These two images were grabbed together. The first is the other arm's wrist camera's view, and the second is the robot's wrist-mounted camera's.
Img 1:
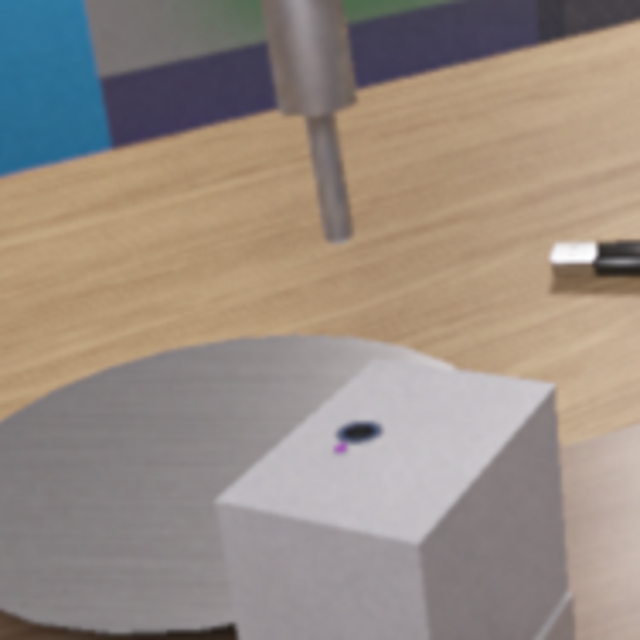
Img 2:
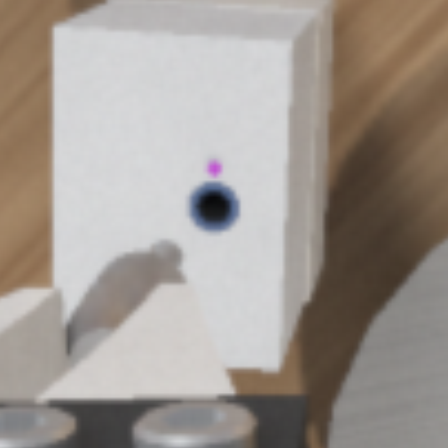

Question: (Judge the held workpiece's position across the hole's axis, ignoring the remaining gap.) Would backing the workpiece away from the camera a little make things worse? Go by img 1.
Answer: No
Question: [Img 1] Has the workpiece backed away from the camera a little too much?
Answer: No
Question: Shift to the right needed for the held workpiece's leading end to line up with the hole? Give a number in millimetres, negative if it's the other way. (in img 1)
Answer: -0.6
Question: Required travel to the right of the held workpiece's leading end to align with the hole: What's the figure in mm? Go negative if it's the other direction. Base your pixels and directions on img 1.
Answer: -0.6
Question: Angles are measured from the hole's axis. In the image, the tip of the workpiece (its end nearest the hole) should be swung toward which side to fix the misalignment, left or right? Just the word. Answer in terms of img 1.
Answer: left
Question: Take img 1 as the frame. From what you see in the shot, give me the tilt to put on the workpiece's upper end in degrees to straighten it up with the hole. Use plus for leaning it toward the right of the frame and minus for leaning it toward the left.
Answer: 2°
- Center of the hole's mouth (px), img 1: (359, 432)
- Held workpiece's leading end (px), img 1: (339, 240)
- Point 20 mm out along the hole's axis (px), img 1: (342, 300)
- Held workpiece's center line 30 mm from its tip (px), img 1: (303, 10)
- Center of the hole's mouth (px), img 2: (213, 207)
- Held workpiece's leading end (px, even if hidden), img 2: (166, 255)
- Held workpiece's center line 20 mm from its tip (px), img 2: (139, 303)
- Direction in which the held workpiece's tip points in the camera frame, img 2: [-0.04, -0.26, 0.97]
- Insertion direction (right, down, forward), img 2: [0.00, -0.26, 0.97]
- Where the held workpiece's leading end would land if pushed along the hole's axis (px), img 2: (205, 202)
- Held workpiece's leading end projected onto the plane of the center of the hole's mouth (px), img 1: (364, 435)
